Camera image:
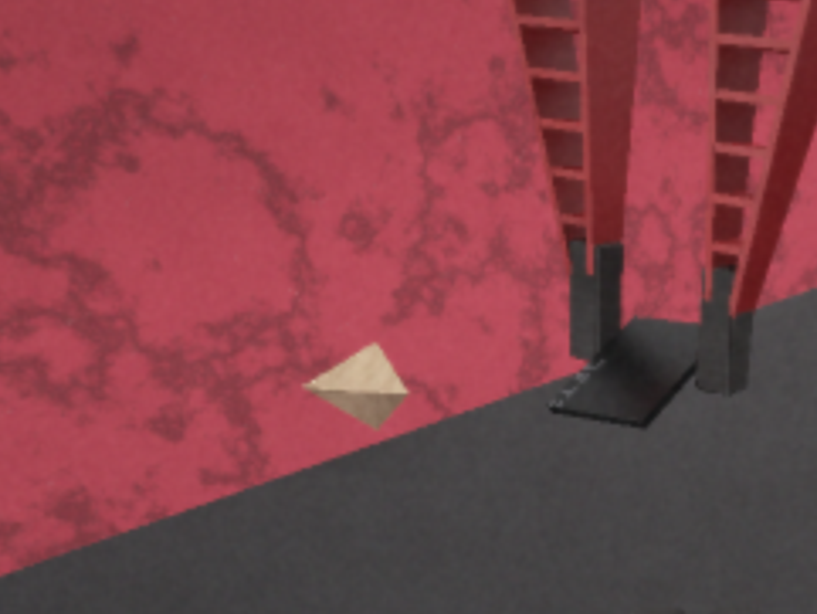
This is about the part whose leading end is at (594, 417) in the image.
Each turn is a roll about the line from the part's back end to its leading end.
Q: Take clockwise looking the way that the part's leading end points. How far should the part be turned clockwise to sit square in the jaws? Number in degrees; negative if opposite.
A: -6.7
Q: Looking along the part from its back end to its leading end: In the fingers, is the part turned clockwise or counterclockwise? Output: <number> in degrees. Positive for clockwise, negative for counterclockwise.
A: 6.7
